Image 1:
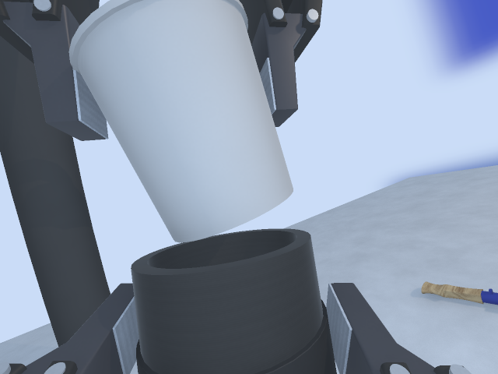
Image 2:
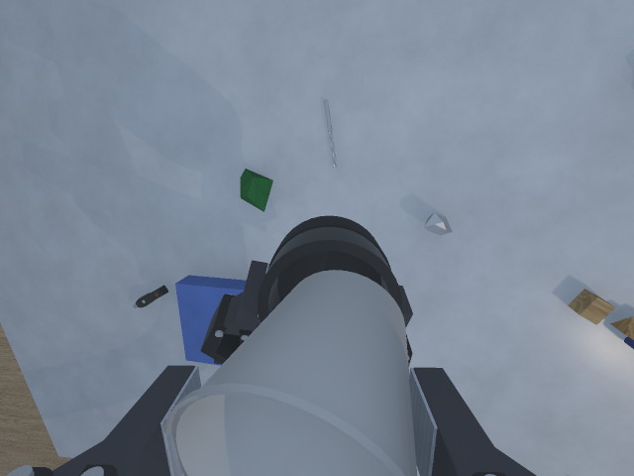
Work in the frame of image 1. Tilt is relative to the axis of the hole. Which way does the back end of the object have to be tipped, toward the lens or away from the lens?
Away from the lens
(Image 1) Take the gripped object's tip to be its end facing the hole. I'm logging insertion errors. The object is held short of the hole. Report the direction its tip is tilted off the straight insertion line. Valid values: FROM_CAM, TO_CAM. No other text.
FROM_CAM
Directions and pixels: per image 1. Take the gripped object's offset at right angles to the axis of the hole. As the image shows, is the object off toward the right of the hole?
Yes
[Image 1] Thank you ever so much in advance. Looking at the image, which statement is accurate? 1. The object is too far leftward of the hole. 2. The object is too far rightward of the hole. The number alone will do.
2
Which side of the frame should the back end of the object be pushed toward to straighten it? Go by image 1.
Right
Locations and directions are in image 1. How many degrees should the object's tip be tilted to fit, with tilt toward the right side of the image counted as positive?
-14.5°
